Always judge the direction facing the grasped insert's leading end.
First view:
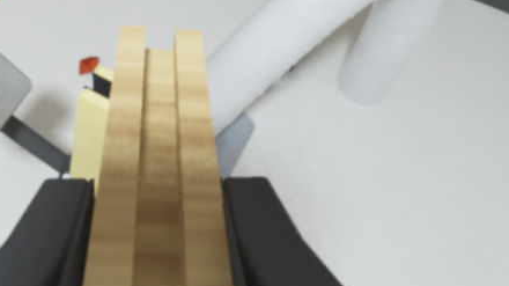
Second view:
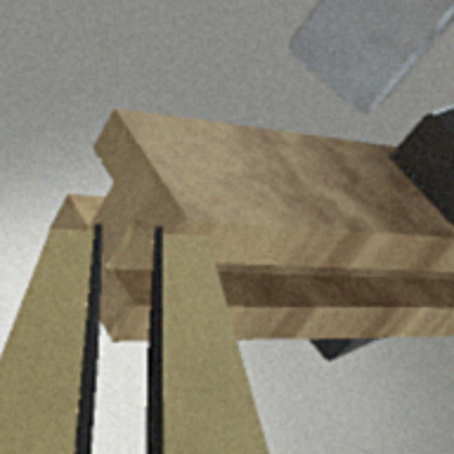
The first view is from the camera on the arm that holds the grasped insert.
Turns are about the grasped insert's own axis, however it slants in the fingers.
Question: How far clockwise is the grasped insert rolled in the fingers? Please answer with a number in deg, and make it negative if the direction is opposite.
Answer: -6

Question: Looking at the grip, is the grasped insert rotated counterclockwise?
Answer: yes
